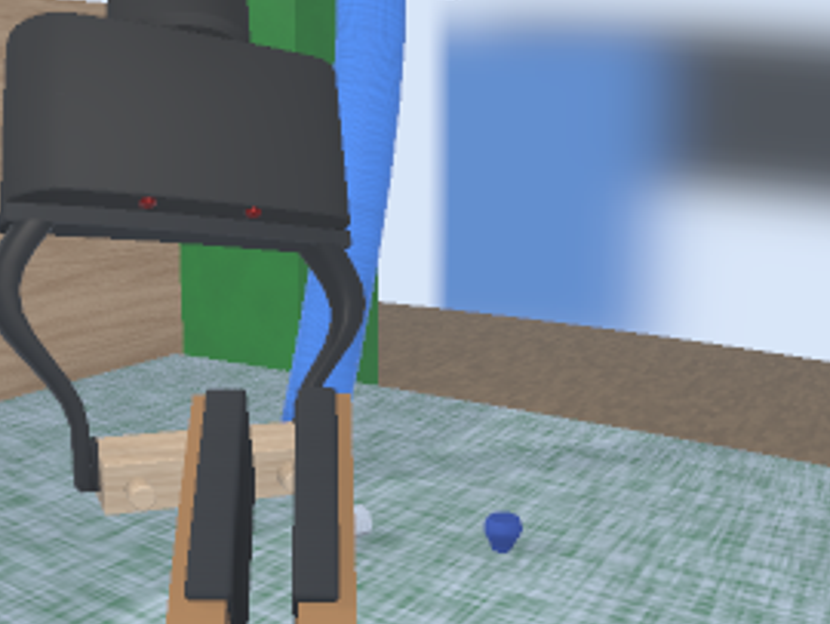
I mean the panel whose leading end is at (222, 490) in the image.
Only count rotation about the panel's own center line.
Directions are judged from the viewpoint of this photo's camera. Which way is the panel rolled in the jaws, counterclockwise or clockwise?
Counterclockwise
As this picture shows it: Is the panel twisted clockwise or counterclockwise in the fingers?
Counterclockwise
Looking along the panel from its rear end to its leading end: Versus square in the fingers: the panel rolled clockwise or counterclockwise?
Clockwise
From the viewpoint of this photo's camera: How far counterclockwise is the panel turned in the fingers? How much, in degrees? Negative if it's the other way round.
6
